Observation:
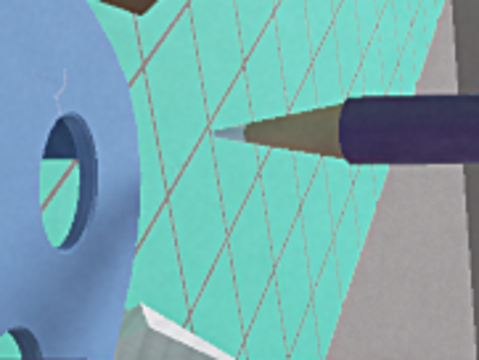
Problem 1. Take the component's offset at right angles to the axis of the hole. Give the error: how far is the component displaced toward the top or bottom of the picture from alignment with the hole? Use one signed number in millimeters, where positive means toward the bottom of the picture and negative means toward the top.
-4.7 mm

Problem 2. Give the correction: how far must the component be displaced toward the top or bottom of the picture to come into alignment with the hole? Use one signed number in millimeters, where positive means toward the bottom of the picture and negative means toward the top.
+4.7 mm

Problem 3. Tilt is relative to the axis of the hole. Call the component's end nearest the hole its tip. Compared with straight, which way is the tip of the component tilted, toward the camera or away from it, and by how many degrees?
Away from the camera, 10°

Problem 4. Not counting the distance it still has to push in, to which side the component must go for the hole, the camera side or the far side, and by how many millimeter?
To the camera side, 28.2 mm.

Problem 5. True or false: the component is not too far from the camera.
False
